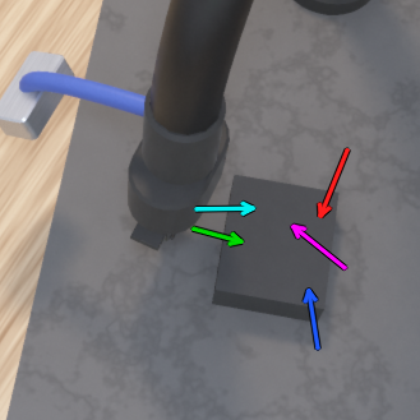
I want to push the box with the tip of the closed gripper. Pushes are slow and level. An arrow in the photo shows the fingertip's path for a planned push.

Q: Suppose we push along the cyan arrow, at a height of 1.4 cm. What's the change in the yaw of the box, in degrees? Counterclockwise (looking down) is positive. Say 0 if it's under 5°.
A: -19
